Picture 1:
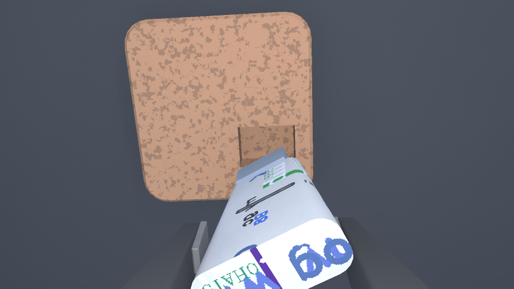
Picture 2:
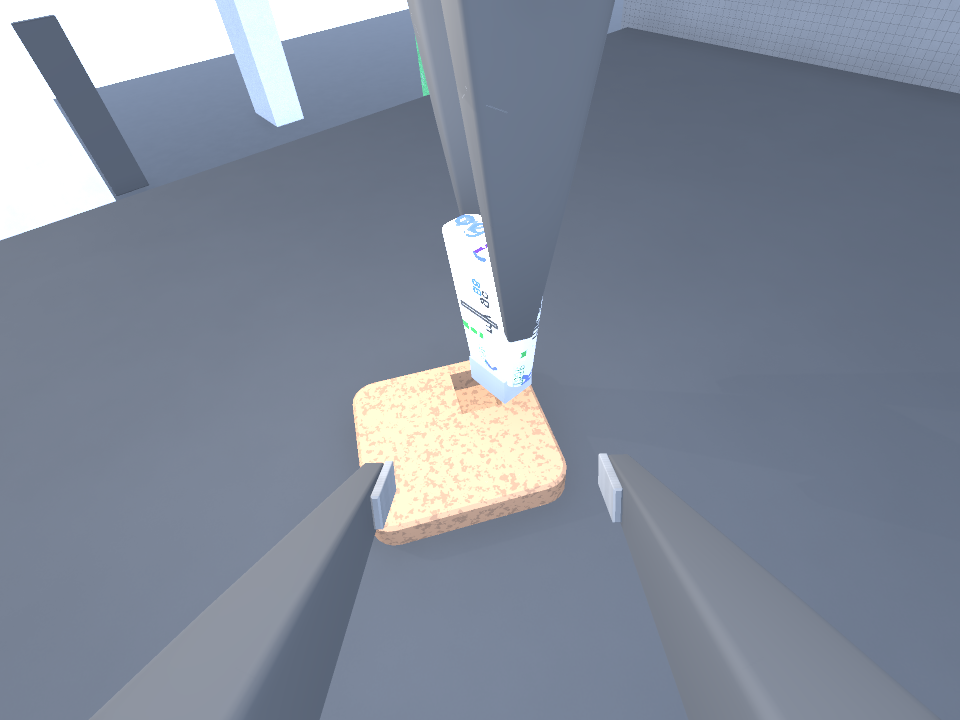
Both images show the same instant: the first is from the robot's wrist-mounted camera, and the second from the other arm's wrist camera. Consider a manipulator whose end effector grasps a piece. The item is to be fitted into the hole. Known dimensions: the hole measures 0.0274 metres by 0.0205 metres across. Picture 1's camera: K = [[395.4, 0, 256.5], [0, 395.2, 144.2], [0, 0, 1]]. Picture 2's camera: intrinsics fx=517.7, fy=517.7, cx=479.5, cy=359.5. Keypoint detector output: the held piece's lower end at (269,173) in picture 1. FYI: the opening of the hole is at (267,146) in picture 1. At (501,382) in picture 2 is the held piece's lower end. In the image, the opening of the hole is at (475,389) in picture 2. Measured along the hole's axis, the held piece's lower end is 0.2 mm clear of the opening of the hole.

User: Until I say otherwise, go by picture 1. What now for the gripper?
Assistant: Turn the piece 27 degrees clockwise, as seen from its back end. Shift the piece 1 mm to the left and 14 mm toward the viewer. Then slide it straight in.
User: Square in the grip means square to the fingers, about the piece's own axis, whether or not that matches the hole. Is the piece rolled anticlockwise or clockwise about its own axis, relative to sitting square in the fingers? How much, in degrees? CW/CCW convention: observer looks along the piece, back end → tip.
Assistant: Anticlockwise, 27 degrees
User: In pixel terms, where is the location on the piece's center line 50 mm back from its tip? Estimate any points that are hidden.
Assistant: (269,220)
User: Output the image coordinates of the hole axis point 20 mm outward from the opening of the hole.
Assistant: (267,159)
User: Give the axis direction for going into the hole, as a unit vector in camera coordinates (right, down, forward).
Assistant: [0.02, -0.29, 0.96]
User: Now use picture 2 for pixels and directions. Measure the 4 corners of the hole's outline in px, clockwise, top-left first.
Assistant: (449,374), (487,365), (502,404), (462,414)
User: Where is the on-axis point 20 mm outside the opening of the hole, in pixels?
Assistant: (472,361)
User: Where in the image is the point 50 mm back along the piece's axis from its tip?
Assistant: (496,306)
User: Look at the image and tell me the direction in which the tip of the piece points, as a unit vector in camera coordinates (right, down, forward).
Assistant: [0.07, 0.70, 0.71]
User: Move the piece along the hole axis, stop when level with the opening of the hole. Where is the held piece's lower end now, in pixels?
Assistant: (501,382)
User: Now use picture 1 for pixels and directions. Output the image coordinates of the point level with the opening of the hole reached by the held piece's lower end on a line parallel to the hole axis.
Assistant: (269,172)
